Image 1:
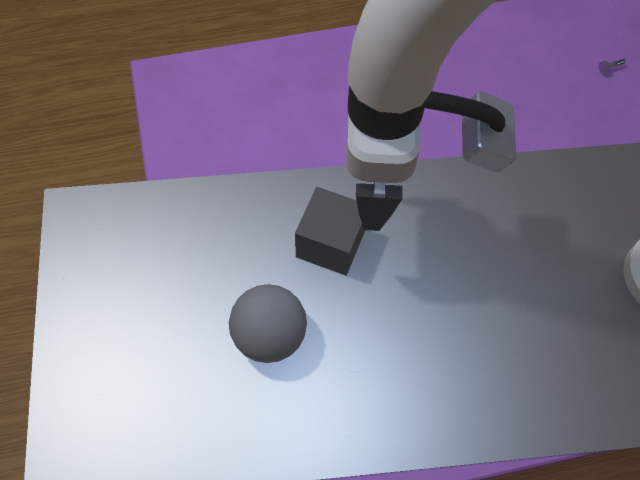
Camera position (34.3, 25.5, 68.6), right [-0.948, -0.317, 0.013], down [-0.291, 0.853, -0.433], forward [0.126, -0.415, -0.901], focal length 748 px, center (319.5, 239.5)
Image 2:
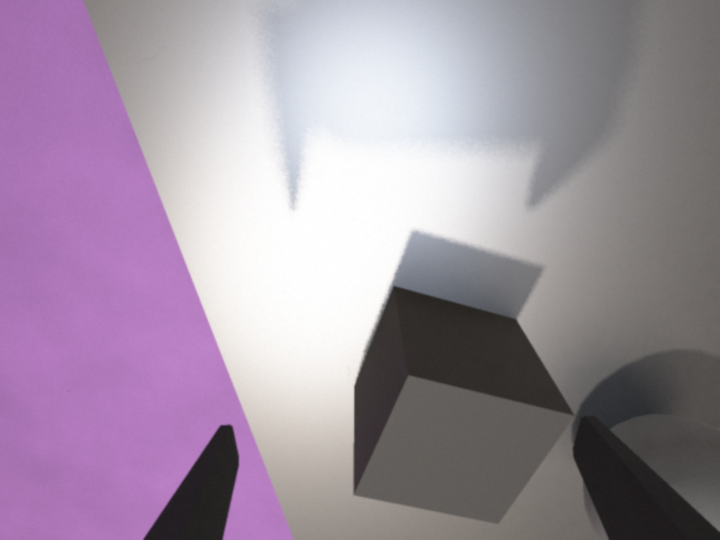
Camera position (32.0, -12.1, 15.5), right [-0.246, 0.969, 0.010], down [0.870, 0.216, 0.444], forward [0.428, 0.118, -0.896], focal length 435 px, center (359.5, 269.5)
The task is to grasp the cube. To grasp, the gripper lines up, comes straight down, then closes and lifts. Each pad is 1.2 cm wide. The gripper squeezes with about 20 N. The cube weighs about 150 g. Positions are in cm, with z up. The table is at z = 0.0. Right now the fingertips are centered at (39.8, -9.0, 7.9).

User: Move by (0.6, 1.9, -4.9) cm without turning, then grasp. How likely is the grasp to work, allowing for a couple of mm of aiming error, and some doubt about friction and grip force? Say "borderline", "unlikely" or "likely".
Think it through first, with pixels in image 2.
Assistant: Open fingertips: (322, 351) and (555, 345)
Their height above the table: 3.0 cm
Way in: clear.
The fingers overlap it by 2.5 cm from their tips.
Width at the pads: 5.6 cm
Once gripped, the pads press on it about 5° from head-on.
Weight: about 150 g
Center of mass: (443, 398), 2.5 cm horizontally from the middle of where it's gripped
The pads can hold that.
Answer: likely

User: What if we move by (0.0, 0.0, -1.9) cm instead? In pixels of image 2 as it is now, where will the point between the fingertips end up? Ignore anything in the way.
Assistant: (398, 383)

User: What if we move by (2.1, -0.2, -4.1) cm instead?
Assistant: (370, 385)

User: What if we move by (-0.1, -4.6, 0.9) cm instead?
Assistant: (201, 428)

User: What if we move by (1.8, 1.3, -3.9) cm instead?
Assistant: (415, 390)

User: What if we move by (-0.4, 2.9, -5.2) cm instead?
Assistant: (473, 326)

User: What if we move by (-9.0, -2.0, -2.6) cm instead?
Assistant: (429, 1)
